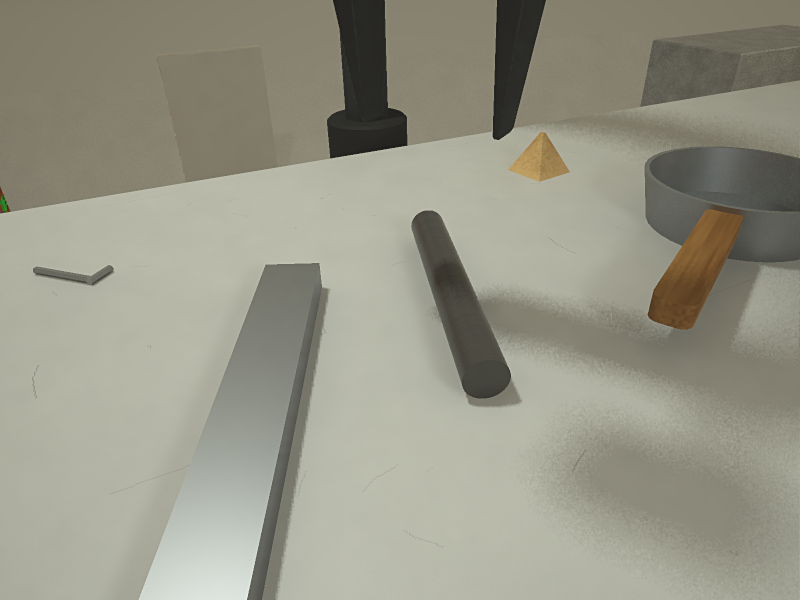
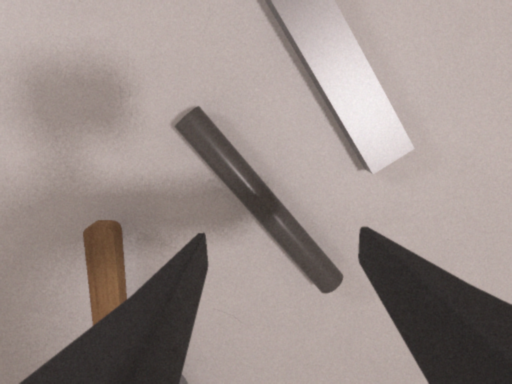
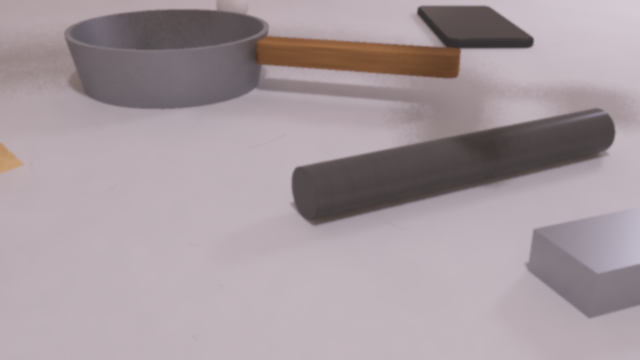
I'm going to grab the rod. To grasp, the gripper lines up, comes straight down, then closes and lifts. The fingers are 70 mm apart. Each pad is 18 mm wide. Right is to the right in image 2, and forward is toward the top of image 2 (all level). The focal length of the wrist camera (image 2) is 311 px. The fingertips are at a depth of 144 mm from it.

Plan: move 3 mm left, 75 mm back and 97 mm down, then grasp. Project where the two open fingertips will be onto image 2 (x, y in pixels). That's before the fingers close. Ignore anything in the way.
(224, 281) and (309, 278)

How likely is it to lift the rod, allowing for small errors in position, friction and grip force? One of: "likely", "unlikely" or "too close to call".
unlikely
